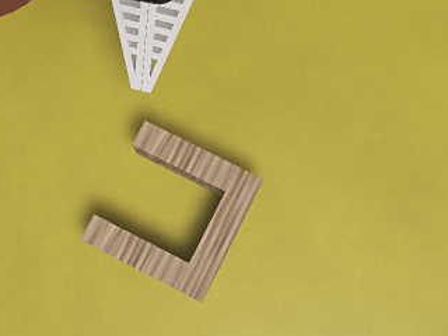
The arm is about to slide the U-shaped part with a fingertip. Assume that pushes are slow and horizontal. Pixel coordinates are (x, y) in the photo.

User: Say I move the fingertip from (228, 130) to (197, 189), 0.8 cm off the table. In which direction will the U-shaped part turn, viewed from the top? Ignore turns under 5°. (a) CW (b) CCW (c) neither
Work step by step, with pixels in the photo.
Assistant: In the photo, it goes mostly down.
The center of mass is at (184, 217).
The push's line passes through the center of mass.
Pushing down, through the center of mass, slides it with almost no turn.
Answer: c
